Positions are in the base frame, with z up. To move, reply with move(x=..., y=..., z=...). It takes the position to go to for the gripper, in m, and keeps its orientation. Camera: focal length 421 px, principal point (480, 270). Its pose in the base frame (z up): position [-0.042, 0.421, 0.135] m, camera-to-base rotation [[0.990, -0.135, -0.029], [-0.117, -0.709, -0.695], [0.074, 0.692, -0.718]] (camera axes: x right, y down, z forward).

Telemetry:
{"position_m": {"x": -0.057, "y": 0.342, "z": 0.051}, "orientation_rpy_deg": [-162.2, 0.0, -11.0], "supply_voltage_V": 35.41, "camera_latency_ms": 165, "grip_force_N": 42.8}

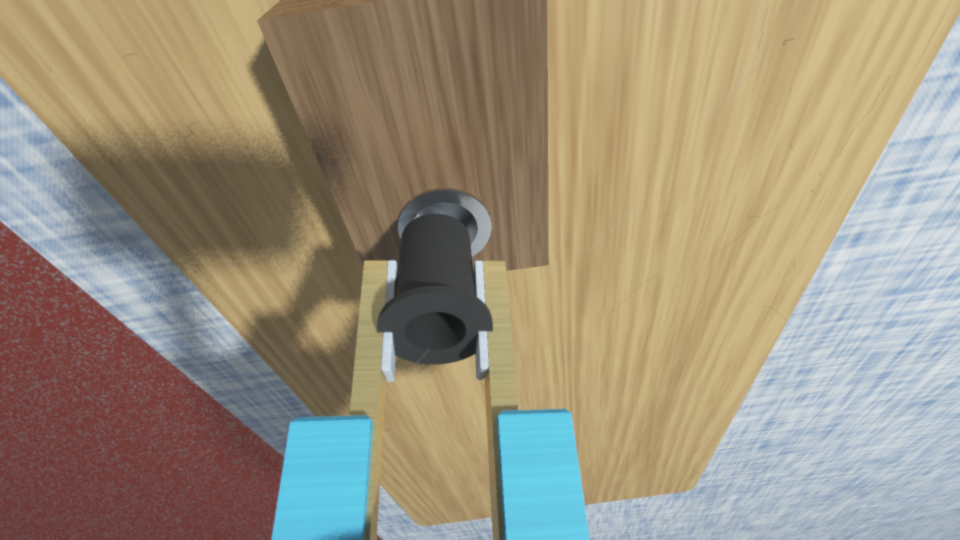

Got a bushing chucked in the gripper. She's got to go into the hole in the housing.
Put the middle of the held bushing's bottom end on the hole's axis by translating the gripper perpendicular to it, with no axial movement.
move(x=-0.055, y=0.339, z=0.051)

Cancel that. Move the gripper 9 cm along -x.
move(x=-0.147, y=0.342, z=0.051)
